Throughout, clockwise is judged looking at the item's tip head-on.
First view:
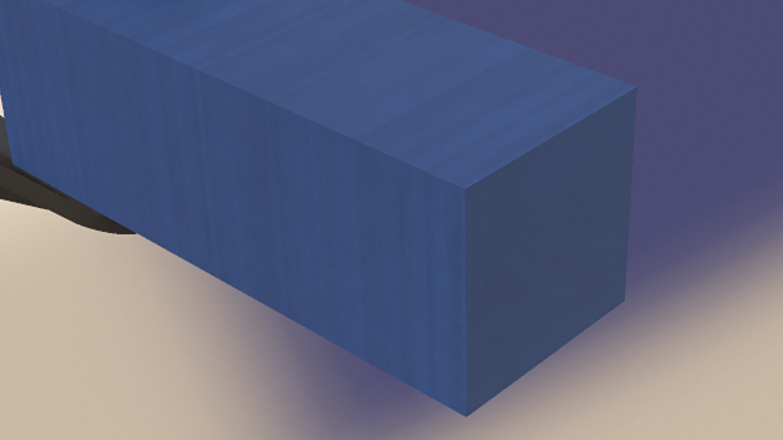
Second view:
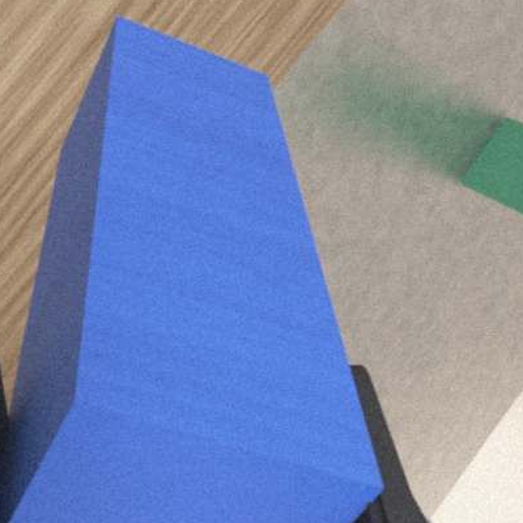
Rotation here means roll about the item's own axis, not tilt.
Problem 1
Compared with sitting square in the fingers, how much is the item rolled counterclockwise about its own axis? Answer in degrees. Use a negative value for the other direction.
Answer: 24

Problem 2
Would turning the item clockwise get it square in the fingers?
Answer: Yes
